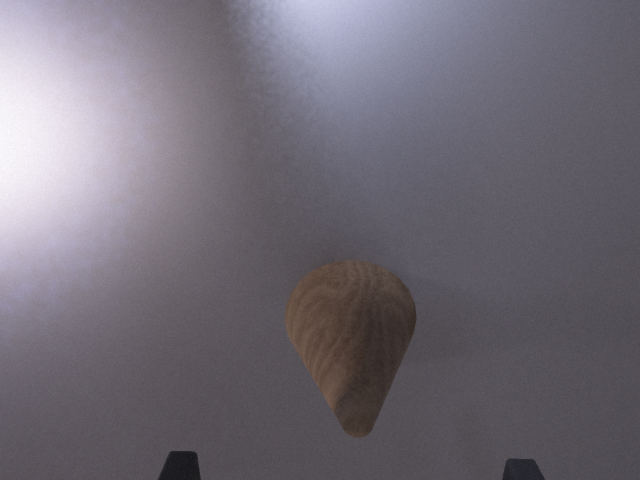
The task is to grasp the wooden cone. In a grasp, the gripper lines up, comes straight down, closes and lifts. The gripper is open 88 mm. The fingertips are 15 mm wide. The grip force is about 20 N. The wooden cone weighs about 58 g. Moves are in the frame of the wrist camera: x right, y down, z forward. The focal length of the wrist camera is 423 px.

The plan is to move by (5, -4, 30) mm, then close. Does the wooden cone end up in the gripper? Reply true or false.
true

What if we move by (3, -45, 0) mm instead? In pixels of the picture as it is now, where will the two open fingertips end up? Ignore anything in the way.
(210, 319) and (510, 324)
